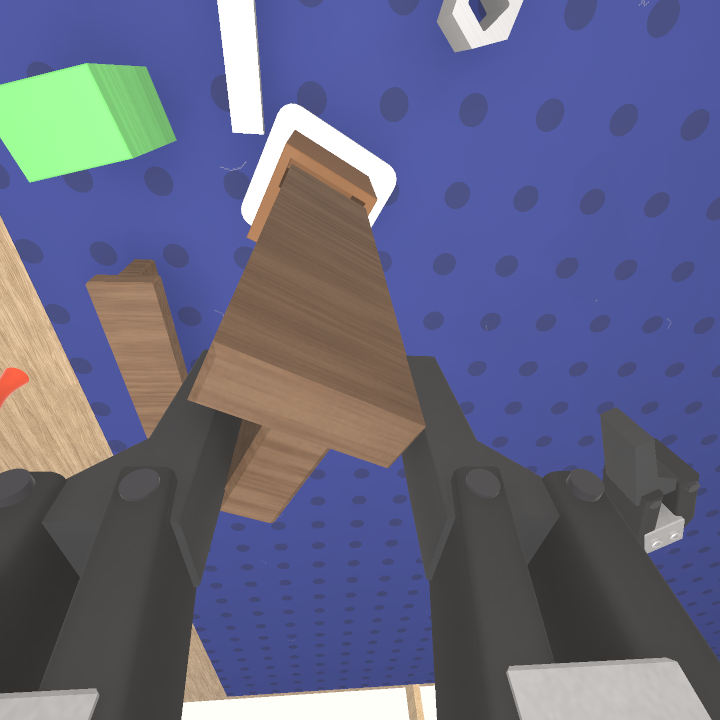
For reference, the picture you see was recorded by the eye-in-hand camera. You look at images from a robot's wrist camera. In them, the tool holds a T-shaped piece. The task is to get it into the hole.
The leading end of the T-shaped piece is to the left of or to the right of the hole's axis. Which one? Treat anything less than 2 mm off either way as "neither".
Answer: neither
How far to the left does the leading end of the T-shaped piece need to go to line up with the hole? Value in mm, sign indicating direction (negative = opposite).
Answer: 0.5
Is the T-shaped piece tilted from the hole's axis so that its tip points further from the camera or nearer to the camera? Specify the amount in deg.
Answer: 0°
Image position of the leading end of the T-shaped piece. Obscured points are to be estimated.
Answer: [311, 222]
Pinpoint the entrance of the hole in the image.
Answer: [311, 219]
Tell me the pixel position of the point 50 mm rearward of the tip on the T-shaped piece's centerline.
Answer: [306, 264]
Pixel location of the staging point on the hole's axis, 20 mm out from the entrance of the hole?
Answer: [309, 232]
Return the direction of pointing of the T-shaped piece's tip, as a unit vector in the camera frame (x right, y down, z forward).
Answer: [-0.07, -0.59, 0.80]
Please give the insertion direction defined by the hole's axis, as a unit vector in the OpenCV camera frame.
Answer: [-0.07, -0.59, 0.80]
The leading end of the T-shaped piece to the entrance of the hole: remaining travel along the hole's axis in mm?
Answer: 5.9 mm
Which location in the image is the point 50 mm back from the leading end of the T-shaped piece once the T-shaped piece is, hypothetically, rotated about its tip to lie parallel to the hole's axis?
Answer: [306, 264]
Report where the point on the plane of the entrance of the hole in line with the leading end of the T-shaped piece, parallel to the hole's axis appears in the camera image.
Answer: [312, 219]
